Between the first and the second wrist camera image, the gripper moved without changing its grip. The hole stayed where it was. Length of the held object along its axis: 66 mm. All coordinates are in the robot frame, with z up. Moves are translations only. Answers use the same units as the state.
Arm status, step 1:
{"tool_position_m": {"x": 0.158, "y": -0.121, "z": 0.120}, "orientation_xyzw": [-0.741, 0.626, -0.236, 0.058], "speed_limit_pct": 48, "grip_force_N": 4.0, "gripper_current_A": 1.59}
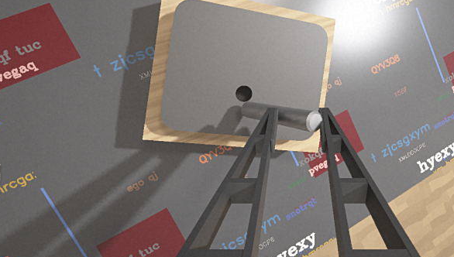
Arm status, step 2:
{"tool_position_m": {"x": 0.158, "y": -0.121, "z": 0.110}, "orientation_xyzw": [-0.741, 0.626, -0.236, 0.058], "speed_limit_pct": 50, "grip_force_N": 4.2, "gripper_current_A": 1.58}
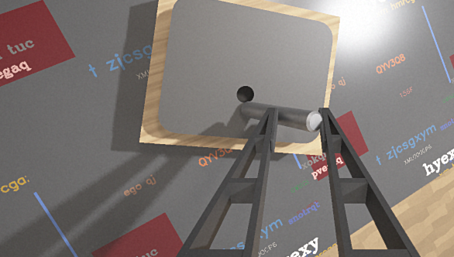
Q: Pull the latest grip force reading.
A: 4.2 N
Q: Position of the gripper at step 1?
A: {"x": 0.158, "y": -0.121, "z": 0.120}
